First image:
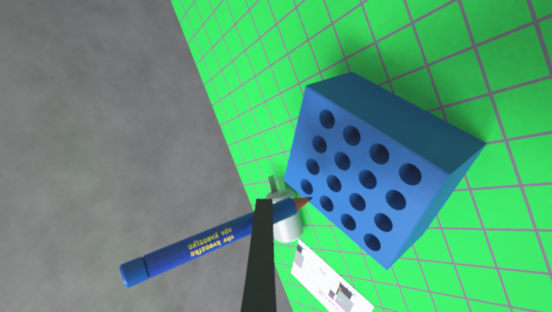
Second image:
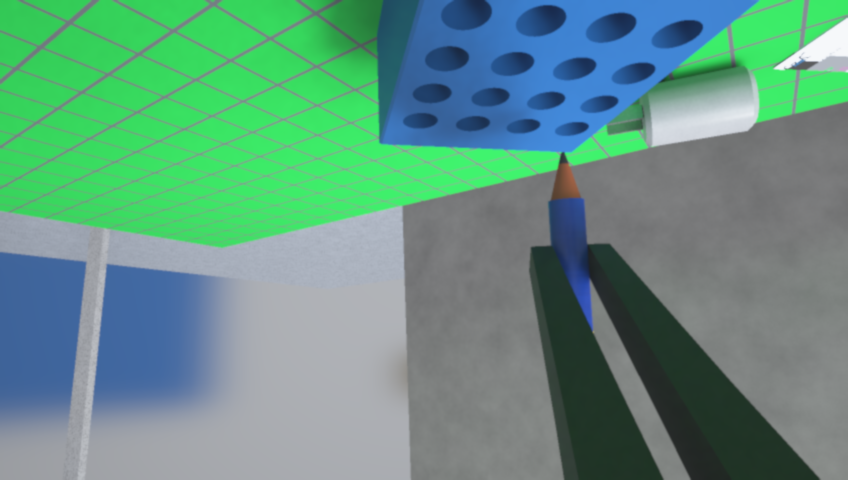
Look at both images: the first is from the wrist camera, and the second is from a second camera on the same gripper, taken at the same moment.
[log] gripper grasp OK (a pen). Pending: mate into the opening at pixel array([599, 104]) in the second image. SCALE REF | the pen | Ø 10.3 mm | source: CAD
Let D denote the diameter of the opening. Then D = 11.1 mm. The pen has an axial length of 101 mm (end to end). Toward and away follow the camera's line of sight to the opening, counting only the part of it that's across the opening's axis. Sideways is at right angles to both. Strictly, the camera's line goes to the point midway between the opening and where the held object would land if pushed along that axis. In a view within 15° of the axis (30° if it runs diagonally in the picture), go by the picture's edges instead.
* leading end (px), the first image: (312, 197)
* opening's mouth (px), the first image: (326, 203)
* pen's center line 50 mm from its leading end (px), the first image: (232, 230)
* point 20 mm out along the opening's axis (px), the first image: (304, 218)
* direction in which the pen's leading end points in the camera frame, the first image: [0.84, -0.27, 0.47]
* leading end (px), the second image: (562, 152)
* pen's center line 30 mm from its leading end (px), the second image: (569, 254)
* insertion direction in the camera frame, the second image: [-0.04, -0.97, 0.22]
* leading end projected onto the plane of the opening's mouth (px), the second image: (557, 105)
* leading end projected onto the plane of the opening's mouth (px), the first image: (329, 187)

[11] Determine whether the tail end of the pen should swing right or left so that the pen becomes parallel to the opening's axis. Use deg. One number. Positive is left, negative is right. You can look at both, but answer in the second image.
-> -3

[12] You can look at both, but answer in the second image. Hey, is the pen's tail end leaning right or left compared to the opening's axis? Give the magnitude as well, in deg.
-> left, 3°

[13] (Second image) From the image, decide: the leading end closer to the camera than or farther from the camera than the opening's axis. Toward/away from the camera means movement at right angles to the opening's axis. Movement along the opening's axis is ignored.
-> closer

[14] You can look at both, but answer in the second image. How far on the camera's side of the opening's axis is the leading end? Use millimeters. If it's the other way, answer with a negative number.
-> 4.8

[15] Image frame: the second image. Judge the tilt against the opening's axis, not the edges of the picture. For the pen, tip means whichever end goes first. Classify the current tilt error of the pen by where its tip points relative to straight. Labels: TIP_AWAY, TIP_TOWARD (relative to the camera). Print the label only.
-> TIP_TOWARD

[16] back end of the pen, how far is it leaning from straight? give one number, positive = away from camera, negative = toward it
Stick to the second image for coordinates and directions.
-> +9°

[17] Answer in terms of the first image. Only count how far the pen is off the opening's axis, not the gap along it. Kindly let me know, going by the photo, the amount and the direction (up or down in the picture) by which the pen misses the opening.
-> Up, 7.4 mm

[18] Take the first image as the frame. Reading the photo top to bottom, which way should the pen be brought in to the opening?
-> Toward the bottom
